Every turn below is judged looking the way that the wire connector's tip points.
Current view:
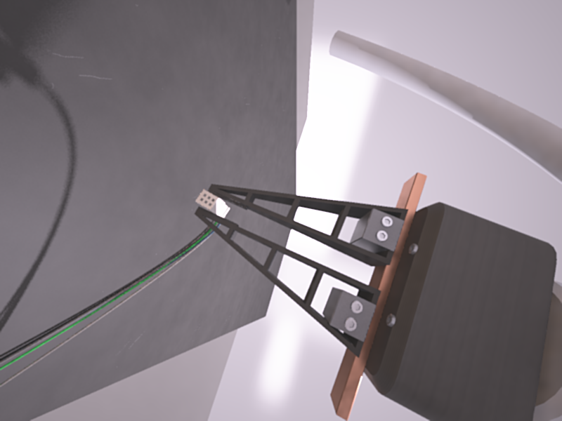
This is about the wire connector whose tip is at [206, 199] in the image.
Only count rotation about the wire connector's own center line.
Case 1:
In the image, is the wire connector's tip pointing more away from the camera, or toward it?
Toward
